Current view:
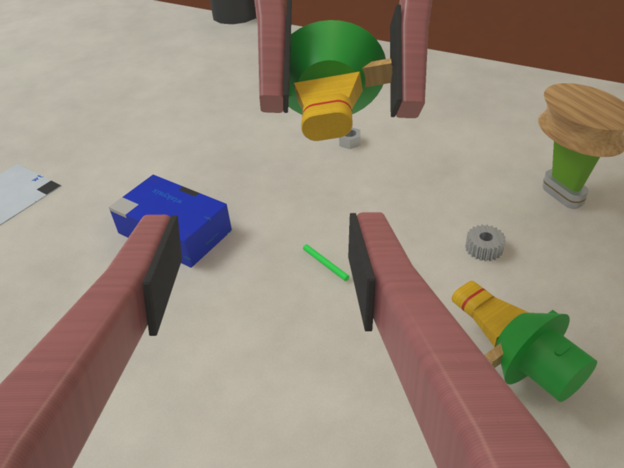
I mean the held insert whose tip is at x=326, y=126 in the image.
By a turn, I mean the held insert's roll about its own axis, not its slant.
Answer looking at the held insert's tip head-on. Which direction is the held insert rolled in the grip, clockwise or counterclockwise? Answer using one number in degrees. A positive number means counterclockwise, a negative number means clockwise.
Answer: 14
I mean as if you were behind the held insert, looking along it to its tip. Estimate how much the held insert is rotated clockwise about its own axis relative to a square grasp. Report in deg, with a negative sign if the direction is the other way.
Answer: 14
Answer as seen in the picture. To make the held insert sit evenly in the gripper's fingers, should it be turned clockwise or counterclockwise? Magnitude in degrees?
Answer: 14 deg clockwise
